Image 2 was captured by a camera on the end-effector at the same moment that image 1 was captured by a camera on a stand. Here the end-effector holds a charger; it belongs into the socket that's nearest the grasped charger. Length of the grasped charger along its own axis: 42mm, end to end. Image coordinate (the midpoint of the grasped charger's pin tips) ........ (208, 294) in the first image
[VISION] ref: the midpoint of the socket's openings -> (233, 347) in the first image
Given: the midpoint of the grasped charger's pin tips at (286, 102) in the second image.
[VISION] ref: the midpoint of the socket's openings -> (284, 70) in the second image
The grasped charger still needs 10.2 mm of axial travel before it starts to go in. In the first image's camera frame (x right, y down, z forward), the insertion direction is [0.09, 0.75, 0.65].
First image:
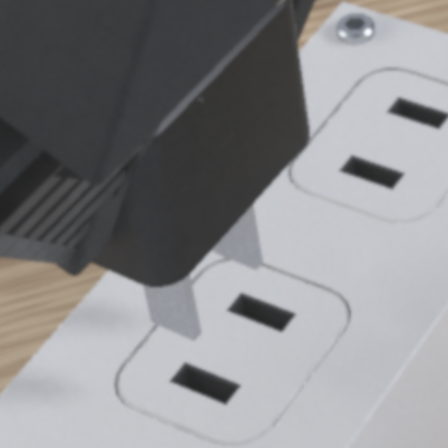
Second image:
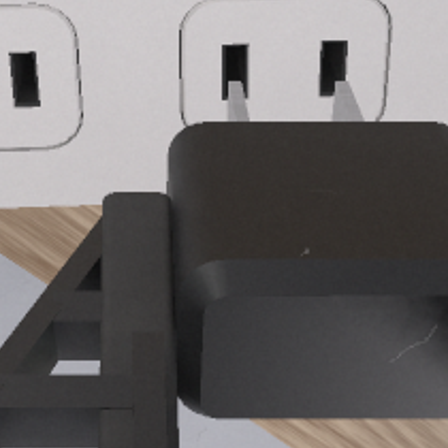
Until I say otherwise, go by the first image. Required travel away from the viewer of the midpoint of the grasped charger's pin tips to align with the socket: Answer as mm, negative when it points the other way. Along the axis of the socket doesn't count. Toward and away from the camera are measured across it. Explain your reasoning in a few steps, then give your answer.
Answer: The first image: tip at (208, 294), socket at (233, 347)
The second image: tip at (286, 102), socket at (284, 70)
Let g be the gap along the axis, d the offset away from the first image's camera, and s the offset to the right in the first image
s ≈ -1.8 mm
In the first image it looks 6.7 mm out along the axis: 0.67 g + 0.74 d = 6.7
In the second image it looks 3.7 mm out along the axis: 0.5 g - 0.37 d + 0.78 s = 3.7
Solving: g = 10.1 mm, d = -0.1 mm
=> 0.1
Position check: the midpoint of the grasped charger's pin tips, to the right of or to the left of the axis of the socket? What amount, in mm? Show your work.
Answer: Tip at (208, 294), socket at (233, 347)
Gap along the axis ≈ 10.2 mm
Pushed straight in, it lands at (219, 350)
Its miss has a component of 14.7 px to the left
Scale that way ≈ 8.22 px/mm
Offset = 14.7 / 8.22 = 1.8 mm
=> 1.8 mm left
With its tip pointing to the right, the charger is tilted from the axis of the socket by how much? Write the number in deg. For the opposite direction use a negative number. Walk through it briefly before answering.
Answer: Tip at (208, 294)
20 mm back along its center line: (184, 173)
If it were straight, that would be at (184, 173)
The difference has a component of 0.0 px to the right
At about 8.9 px/mm, that's 0.0 / 8.9 = 0.0 mm
Its rear end leans asin(0.0 / 20) = 0° that way
=> 0
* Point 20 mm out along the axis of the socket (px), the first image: (212, 232)
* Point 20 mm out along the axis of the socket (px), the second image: (310, 156)
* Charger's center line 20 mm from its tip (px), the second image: (314, 202)
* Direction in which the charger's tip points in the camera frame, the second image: [0.00, -0.42, 0.91]
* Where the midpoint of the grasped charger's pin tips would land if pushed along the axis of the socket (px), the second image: (274, 62)
